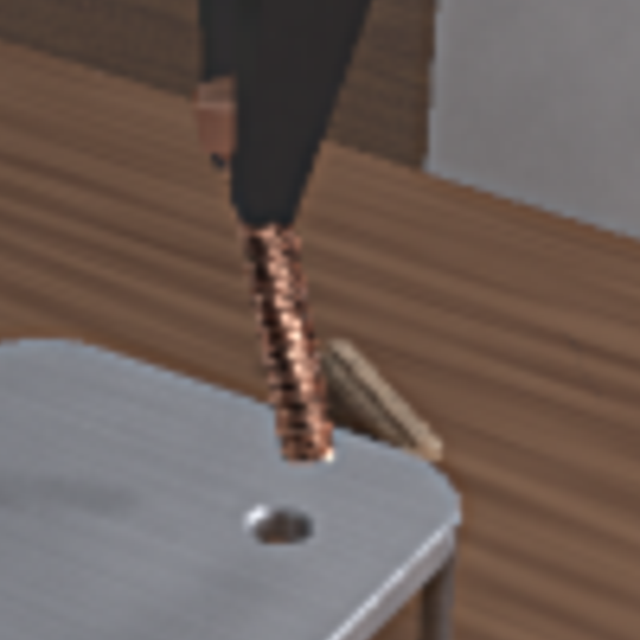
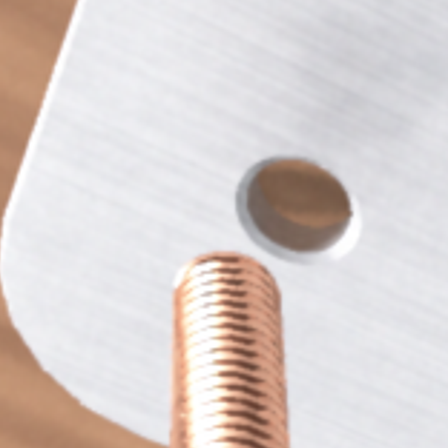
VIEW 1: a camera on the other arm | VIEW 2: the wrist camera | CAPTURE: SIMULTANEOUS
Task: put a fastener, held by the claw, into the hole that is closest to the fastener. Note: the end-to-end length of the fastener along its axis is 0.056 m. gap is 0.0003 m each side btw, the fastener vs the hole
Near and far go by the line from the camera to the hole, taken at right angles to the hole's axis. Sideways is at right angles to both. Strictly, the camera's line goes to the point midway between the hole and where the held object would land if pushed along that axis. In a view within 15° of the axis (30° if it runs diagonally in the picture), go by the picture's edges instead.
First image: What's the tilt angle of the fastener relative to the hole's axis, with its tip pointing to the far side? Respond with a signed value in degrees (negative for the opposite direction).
-2
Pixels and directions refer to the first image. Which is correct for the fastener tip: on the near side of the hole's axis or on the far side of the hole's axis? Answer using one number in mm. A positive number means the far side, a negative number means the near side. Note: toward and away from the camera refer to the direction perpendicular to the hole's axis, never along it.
1.1
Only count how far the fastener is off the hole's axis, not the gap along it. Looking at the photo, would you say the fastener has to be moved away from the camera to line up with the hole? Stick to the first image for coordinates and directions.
No
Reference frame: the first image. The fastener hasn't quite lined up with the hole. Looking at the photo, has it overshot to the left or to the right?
It has overshot to the right.
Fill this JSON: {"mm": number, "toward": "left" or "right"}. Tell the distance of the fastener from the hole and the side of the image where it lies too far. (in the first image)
{"mm": 3.6, "toward": "right"}
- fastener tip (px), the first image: [308, 451]
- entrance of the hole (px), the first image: [279, 525]
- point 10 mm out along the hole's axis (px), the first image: [282, 465]
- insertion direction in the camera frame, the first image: [-0.04, 0.91, 0.40]
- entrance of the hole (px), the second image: [298, 211]
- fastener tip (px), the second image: [227, 292]
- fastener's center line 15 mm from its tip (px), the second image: [229, 399]
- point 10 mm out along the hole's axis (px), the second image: [275, 269]
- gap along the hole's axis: 11.7 mm
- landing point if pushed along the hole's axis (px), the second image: [256, 223]
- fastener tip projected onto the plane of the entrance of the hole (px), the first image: [305, 522]
